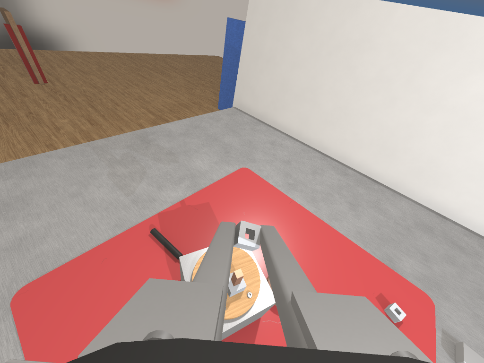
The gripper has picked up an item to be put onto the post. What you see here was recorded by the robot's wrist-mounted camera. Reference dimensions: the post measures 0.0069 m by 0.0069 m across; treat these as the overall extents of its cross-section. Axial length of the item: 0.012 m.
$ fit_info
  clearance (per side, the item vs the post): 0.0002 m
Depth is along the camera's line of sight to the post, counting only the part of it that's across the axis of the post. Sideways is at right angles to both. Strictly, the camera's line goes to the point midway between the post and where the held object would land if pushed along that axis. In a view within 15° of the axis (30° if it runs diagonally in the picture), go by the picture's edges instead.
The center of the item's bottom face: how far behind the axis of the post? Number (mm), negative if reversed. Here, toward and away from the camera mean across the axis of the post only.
6.1
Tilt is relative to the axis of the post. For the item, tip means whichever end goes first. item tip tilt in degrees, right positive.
-15
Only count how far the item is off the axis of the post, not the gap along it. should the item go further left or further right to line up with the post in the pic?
further right
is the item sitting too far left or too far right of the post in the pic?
too far left
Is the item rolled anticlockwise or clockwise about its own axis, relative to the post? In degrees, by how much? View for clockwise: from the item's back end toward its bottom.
clockwise, 30°
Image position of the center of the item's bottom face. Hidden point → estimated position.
[244, 237]
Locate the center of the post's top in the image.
[238, 273]
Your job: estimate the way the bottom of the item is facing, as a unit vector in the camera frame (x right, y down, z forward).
[-0.36, 0.48, 0.80]
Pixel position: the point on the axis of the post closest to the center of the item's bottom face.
[250, 248]
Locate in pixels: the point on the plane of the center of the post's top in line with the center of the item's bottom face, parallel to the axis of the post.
[234, 264]
